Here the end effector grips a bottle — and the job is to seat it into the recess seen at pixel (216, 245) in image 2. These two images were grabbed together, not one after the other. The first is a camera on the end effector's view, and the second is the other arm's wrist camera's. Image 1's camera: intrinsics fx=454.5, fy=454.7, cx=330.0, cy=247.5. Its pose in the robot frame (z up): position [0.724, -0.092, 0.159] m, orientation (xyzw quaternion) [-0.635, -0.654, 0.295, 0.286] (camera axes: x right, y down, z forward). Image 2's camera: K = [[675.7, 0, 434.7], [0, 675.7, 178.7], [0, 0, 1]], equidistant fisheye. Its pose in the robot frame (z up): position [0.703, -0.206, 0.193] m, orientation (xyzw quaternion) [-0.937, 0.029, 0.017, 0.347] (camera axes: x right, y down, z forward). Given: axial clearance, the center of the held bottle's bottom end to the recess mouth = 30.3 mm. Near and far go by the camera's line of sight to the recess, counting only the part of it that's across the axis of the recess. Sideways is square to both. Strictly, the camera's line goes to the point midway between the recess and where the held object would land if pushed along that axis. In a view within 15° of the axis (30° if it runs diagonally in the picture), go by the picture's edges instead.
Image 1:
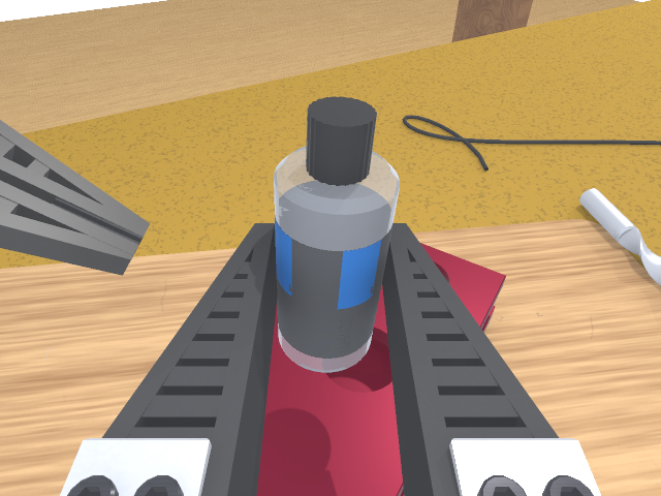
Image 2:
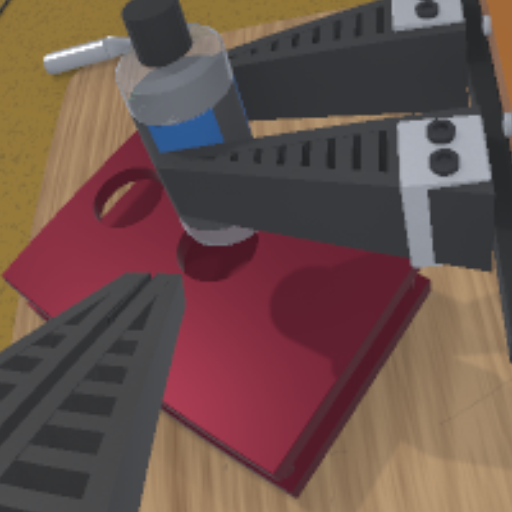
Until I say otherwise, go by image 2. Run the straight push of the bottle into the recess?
Not yet. Tilt the bottle's upper end 3° toward the viewer, pivoting on its bottom. Move the bottle 7.5 mm to the left and 17.8 mm away from the viewer. Then push it straight in.
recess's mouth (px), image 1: (361, 356)
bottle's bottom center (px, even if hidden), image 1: (324, 337)
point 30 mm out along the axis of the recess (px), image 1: (365, 297)
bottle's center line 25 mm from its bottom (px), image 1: (329, 272)
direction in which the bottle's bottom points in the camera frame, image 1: [-0.06, 0.75, 0.66]
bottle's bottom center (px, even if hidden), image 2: (229, 213)
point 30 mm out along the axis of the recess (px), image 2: (186, 184)
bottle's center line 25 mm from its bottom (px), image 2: (201, 146)
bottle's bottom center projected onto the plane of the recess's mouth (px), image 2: (258, 274)
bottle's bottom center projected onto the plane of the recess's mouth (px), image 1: (325, 395)
